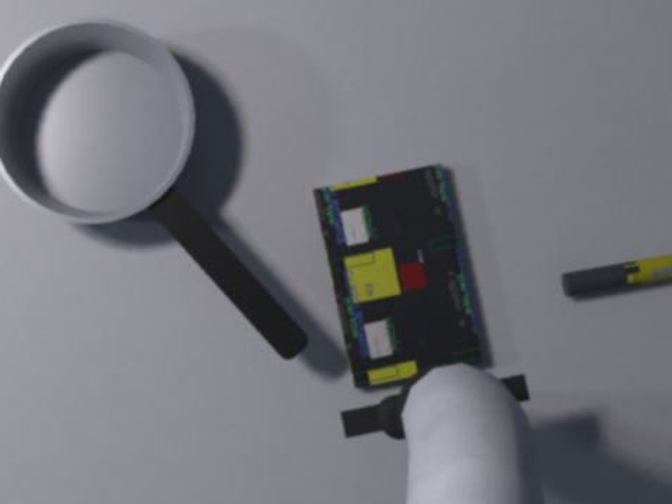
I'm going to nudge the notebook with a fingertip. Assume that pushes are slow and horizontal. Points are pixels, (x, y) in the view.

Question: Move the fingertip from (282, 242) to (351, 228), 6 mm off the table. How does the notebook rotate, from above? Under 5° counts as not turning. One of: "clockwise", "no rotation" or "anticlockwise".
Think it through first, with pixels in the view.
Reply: In the view, it goes mostly right.
The center of mass is at (397, 275).
The push's line passes above the center of mass.
Pushing right, above the center of mass, turns it clockwise.
Answer: clockwise
